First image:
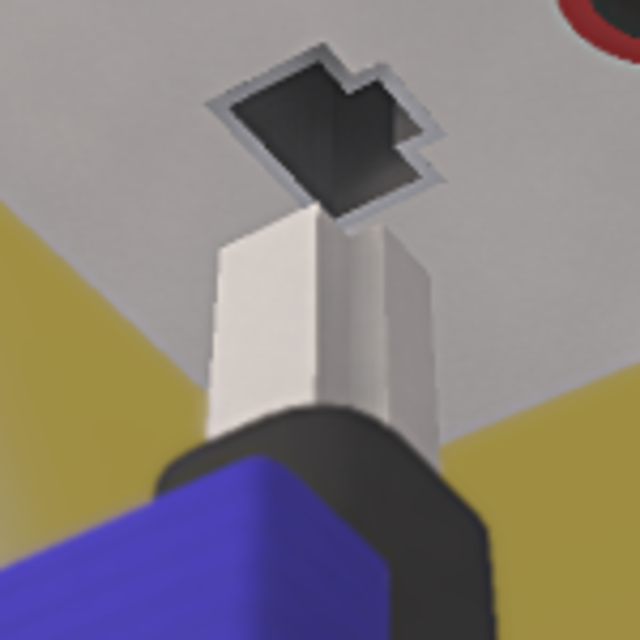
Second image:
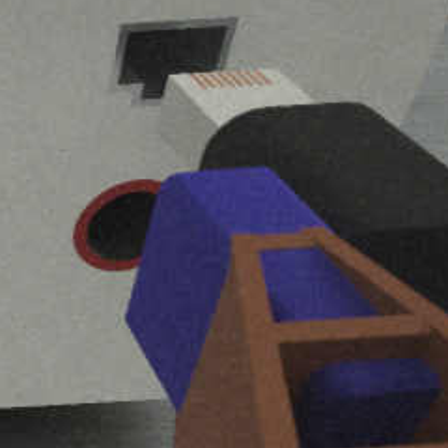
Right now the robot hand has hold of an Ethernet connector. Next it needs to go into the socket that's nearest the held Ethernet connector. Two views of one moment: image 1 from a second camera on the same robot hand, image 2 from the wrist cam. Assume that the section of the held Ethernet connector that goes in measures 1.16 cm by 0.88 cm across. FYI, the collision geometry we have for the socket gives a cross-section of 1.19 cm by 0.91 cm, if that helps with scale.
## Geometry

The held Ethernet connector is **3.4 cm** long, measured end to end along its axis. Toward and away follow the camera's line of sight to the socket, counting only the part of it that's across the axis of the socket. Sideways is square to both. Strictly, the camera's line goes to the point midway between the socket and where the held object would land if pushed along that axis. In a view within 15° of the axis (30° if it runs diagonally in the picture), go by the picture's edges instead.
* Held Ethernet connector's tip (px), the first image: (325, 282)
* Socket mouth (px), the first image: (326, 142)
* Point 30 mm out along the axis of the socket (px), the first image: (322, 574)
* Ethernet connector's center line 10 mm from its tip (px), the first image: (324, 428)
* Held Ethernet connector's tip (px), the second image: (213, 98)
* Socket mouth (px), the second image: (171, 55)
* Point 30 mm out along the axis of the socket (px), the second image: (297, 182)
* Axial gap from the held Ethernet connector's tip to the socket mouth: 11.6 mm
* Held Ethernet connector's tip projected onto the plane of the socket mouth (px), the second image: (171, 56)
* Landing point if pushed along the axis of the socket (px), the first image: (326, 141)
